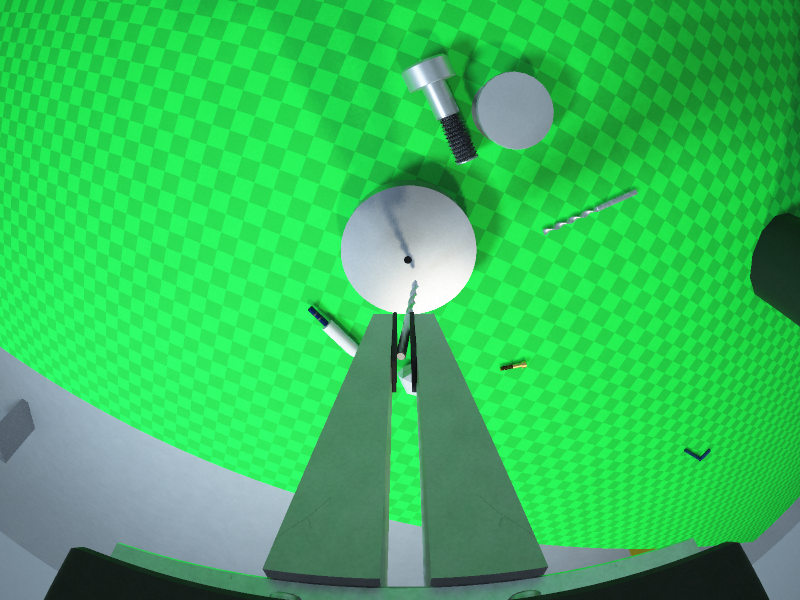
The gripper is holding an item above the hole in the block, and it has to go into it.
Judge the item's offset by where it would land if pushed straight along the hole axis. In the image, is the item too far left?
No
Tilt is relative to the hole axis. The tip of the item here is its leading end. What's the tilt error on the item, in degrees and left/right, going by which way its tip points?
7° right
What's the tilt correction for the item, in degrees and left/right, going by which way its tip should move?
7° left
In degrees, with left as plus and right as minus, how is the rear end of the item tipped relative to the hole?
+7°
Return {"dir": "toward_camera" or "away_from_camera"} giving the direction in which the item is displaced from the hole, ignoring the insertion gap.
{"dir": "away_from_camera"}
